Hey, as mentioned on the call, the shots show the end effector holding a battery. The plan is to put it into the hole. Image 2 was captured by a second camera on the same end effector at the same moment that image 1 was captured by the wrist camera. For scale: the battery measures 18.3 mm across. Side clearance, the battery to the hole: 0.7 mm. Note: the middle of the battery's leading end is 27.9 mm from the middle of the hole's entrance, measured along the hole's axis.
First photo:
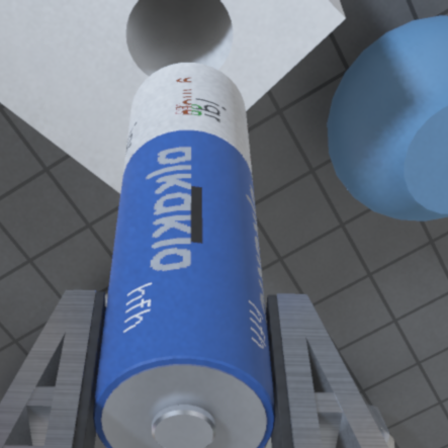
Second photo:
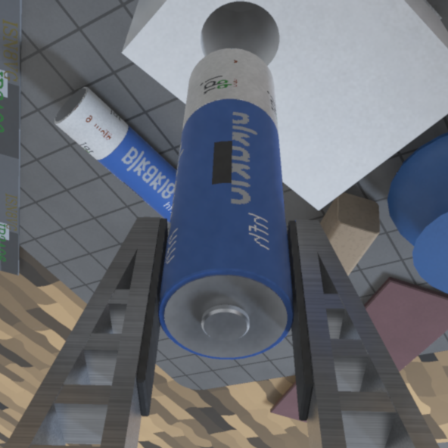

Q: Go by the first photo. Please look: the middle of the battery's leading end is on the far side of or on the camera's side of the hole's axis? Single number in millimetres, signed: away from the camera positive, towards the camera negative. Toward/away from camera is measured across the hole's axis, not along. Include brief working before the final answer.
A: The first photo: leading end at (188, 115), hole at (179, 35)
The second photo: leading end at (231, 88), hole at (239, 40)
Let g be the gap along the axis, d the offset away from the first photo's camera, and s the offset to the right in the first photo
s ≈ 2.0 mm
In the first photo it looks 12.0 mm out along the axis: 0.38 g + 0.92 d - 0.01 s = 12.0
In the second photo it looks 9.7 mm out along the axis: 0.4 g - 0.92 d - 0.05 s = 9.7
Solving: g = 28.0 mm, d = 1.5 mm
Final answer: +1.5
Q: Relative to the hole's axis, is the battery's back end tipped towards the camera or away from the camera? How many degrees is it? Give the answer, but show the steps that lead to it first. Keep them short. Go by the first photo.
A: Leading end at (188, 115)
50 mm back along its center line: (185, 324)
If it were straight, that would be at (183, 324)
The difference has a component of 0.2 px towards the camera
At about 6.56 px/mm, that's 0.2 / 6.56 = 0.0 mm
Its back end leans asin(0.0 / 50) = 0° that way
Final answer: 0°
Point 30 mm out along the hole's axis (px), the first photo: (175, 113)
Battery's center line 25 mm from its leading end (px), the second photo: (229, 153)
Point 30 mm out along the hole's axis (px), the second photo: (240, 99)
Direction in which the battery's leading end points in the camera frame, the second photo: [0.03, -0.65, 0.76]
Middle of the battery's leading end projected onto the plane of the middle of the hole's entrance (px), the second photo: (232, 34)
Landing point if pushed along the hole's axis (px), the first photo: (189, 44)
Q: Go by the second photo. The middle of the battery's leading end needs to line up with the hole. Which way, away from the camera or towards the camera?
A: Away
